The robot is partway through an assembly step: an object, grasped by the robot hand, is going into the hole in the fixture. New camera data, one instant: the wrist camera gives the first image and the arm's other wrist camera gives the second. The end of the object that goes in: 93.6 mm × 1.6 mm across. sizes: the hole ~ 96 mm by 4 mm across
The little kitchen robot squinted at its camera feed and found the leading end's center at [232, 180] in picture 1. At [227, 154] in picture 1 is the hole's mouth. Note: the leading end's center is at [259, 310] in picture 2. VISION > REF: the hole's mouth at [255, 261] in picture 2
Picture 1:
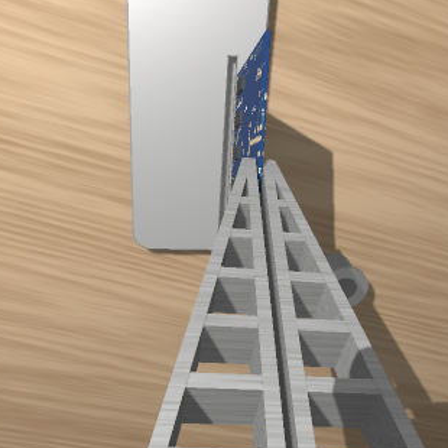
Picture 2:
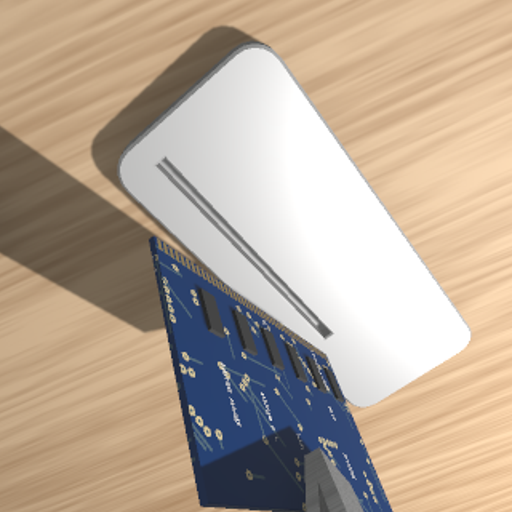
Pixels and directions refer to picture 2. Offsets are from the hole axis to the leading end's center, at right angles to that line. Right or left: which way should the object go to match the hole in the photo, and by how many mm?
Right, 1 mm
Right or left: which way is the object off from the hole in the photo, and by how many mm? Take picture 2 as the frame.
Left, 1 mm
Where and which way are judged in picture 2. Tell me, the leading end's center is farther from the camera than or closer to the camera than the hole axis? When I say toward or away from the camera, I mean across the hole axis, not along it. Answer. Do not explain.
closer
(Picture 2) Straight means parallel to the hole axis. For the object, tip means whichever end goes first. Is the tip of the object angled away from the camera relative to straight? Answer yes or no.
no
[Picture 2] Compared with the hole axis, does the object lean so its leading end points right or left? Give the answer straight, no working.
left
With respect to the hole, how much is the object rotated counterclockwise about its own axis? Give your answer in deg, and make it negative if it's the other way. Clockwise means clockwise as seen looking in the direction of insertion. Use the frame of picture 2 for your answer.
-2
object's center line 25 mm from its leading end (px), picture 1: [241, 178]
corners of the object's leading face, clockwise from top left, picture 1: [236, 81], [239, 81], [229, 276], [225, 276]
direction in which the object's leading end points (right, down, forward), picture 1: [-0.17, -0.06, 0.98]
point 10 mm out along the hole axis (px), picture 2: [257, 274]
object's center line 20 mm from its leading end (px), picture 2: [278, 365]
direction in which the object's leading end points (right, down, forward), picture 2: [-0.31, -0.75, 0.58]
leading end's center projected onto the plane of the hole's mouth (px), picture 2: [251, 258]
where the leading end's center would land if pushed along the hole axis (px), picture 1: [227, 157]
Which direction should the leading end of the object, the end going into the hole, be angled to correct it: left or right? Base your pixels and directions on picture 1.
right
